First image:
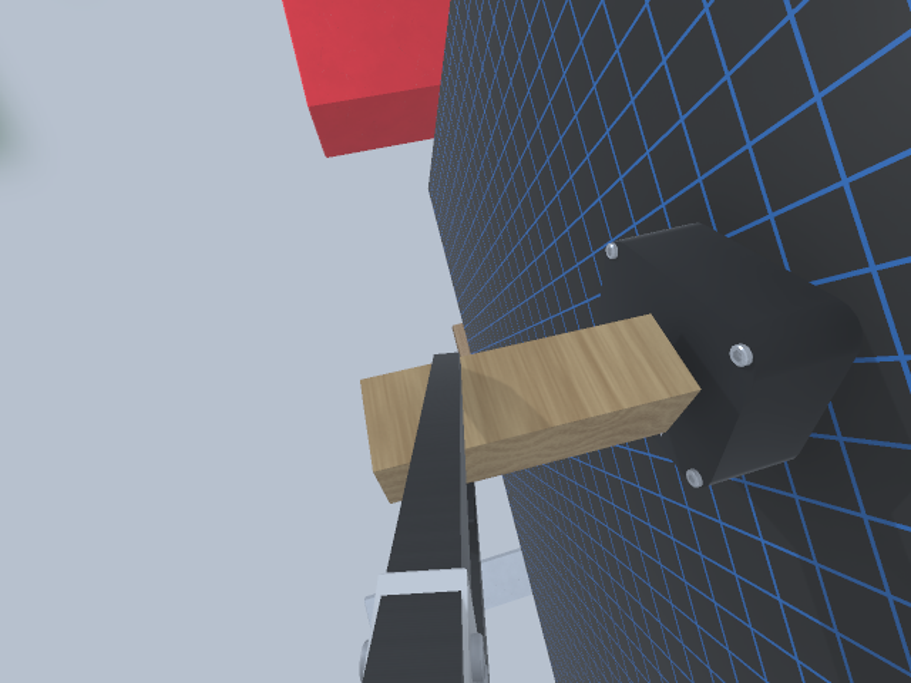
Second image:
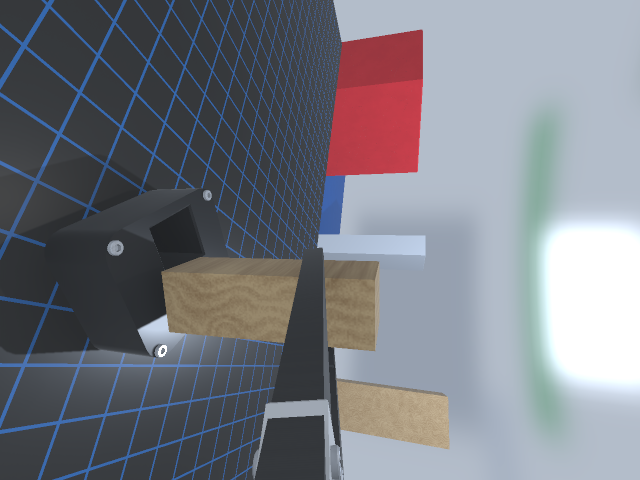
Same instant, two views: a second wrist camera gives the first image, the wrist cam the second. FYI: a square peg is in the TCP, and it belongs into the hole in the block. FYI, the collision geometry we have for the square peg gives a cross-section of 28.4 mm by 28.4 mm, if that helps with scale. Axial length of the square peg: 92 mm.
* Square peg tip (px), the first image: (658, 374)
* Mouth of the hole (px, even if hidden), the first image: (644, 379)
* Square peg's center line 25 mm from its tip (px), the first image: (586, 392)
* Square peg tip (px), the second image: (185, 291)
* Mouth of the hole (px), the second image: (180, 242)
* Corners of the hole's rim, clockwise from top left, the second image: (151, 228), (189, 206), (204, 253), (170, 281)
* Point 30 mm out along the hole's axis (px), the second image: (232, 243)
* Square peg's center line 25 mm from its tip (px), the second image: (231, 294)
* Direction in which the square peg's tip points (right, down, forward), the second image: [-0.97, -0.01, 0.24]
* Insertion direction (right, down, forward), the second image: [-0.96, -0.02, 0.27]
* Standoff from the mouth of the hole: 8.1 mm
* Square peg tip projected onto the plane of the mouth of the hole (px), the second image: (172, 290)
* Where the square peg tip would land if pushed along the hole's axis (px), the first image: (681, 368)

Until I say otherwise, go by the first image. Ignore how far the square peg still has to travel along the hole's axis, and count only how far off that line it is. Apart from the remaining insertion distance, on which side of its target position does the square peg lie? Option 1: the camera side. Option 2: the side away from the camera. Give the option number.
1

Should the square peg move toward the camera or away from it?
away

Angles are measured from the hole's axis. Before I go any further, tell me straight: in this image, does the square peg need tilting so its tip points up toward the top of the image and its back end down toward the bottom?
Yes

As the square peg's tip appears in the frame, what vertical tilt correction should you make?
Tip tilted up

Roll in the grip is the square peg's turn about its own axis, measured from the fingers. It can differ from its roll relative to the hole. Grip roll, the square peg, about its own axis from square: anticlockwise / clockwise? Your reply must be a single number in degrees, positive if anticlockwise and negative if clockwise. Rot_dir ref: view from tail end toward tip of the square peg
-22

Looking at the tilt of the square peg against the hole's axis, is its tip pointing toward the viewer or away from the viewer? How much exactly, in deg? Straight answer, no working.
Toward, 1°

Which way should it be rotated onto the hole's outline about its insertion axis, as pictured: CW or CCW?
CCW

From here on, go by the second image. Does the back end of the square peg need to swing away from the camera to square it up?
No

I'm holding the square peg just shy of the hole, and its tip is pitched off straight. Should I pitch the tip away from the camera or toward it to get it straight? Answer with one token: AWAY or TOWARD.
AWAY
